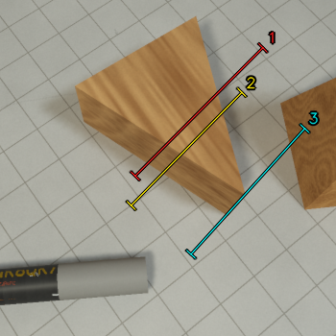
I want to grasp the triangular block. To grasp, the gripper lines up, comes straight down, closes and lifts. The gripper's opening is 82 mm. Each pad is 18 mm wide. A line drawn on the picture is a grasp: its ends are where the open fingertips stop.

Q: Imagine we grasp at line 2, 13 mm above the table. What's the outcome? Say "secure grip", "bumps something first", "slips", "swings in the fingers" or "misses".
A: secure grip
